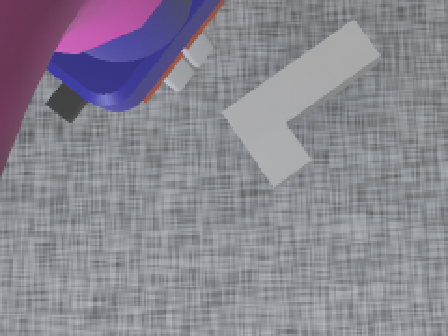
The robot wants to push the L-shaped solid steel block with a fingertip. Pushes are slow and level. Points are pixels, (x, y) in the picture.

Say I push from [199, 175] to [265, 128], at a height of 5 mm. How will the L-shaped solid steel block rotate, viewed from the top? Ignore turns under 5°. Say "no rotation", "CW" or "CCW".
no rotation
